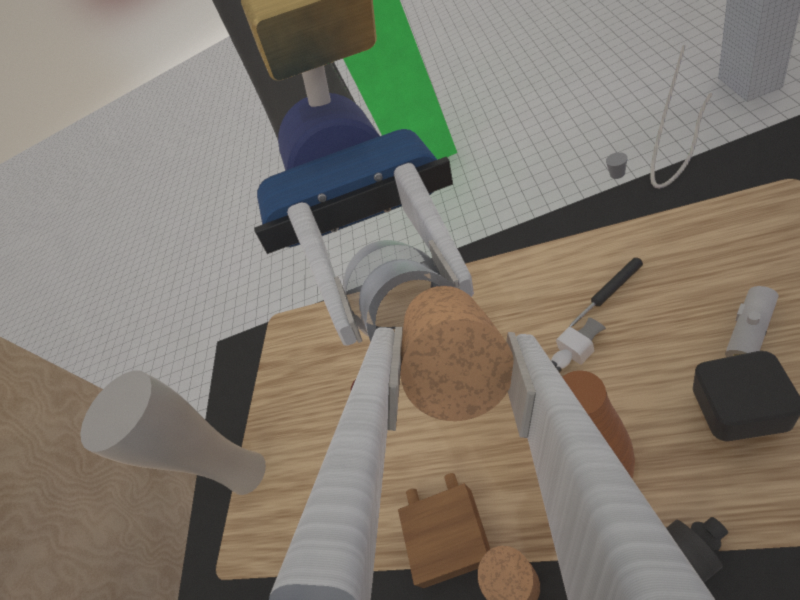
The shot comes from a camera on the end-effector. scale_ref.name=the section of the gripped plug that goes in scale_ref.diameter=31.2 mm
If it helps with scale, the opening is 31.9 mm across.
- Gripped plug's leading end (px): [442, 322]
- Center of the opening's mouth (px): [417, 321]
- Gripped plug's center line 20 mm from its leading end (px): [449, 346]
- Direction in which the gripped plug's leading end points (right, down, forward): [-0.03, -0.34, 0.94]
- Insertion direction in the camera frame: [-0.14, -0.19, 0.97]
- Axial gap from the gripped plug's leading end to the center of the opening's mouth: 7.3 mm
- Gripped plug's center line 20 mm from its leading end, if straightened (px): [456, 336]
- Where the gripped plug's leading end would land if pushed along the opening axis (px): [437, 318]

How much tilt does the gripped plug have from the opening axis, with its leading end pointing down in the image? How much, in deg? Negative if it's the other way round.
-9

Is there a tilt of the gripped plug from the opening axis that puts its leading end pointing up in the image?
Yes

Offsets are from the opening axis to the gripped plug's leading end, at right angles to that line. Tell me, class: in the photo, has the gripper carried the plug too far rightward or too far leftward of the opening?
It has carried it too far rightward.

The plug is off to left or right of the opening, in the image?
Right

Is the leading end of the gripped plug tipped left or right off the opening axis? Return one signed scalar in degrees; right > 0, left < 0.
6

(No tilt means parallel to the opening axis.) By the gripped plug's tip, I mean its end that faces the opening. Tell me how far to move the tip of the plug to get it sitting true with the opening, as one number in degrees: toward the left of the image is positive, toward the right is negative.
6°
